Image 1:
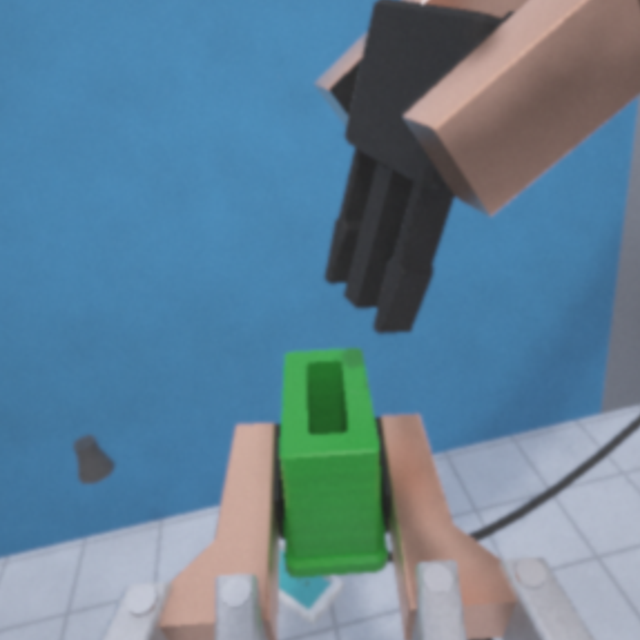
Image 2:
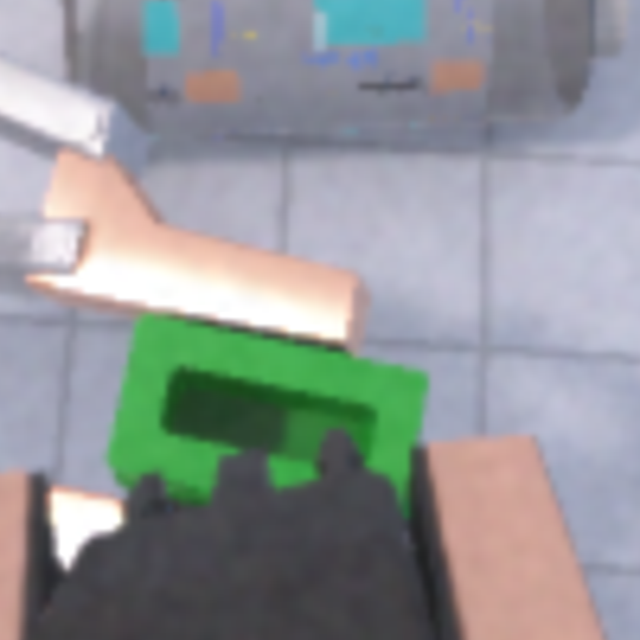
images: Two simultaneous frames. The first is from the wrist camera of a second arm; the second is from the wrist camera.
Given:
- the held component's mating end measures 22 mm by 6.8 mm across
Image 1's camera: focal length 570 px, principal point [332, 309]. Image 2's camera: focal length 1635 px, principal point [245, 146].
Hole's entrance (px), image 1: [326, 394]
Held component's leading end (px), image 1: [365, 303]
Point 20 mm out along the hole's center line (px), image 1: [320, 302]
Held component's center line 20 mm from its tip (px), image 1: [395, 193]
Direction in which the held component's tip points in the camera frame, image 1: [-0.22, 0.87, 0.44]
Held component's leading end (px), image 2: [250, 485]
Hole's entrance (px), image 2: [268, 419]
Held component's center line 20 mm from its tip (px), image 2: [244, 541]
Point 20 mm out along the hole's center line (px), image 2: [270, 403]
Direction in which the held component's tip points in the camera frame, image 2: [0.03, -0.02, 1.00]
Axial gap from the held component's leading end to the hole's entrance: 19.4 mm
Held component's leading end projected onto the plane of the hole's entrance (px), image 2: [250, 491]
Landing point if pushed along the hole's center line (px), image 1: [366, 393]

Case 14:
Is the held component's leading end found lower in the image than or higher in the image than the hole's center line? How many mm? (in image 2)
7.5 mm lower

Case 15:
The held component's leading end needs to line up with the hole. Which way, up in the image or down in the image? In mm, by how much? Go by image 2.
7.5 mm up

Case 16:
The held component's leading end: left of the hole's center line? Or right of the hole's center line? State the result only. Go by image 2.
Left

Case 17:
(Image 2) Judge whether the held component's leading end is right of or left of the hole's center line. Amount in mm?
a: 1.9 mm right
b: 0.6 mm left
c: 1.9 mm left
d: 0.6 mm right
c

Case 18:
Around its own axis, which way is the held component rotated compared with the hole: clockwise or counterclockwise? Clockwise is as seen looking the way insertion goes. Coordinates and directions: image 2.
Counterclockwise

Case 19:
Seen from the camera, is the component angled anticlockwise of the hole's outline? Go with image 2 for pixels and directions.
Yes

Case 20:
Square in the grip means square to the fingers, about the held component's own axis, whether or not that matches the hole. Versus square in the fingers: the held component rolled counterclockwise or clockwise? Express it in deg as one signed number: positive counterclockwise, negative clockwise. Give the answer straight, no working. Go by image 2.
10

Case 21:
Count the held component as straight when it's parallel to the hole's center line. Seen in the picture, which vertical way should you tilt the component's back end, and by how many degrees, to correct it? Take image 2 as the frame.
Up, 15°

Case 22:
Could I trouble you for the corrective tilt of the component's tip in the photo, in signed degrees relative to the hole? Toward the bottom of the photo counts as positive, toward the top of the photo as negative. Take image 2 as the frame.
+15°
